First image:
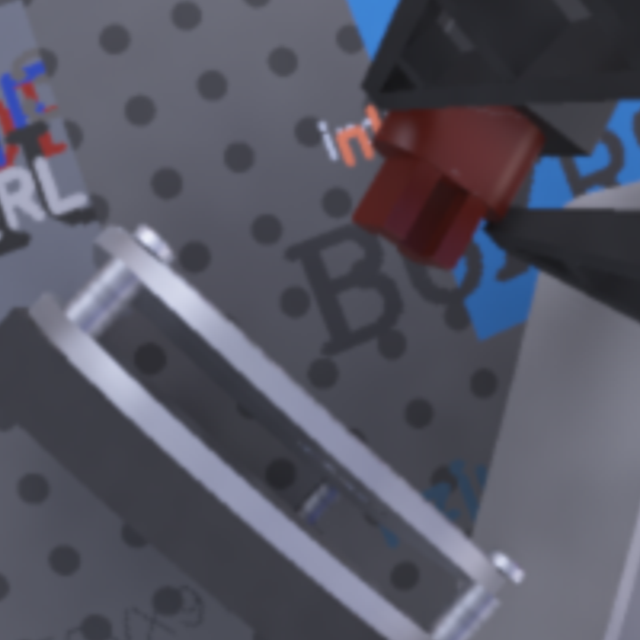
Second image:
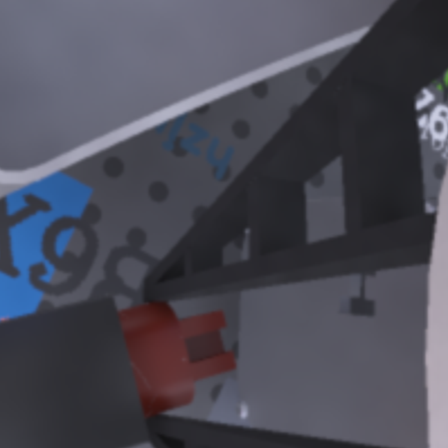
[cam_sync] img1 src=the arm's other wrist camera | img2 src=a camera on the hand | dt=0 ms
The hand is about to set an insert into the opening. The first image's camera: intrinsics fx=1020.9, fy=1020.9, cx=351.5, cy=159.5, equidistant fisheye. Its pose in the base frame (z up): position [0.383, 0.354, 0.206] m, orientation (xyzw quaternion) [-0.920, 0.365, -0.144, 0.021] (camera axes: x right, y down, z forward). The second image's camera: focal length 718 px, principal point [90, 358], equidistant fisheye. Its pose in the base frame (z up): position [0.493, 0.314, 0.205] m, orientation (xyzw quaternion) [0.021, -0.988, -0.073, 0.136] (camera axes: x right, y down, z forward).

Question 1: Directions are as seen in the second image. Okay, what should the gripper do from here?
Tilt the insert's rear end 12.7° toward the top of the picture and 2.7° further from the camera, pivoting on its tip. Roll it 10.4° clockwise, as seen from its rear end. Shift the insert 12.2 mm toward the top of the picture and 14.0 mm nearer to the camera. Then guide it straight in.
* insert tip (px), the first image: [399, 245]
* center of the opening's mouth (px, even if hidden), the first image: [357, 462]
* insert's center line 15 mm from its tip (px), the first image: [448, 161]
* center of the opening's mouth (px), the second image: [357, 286]
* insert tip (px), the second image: [216, 340]
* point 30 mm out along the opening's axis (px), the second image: [241, 284]
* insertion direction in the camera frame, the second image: [0.96, -0.03, 0.26]
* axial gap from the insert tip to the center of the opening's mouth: 29.1 mm
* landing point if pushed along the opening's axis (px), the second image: [323, 338]
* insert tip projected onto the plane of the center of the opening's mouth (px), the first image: [269, 390]
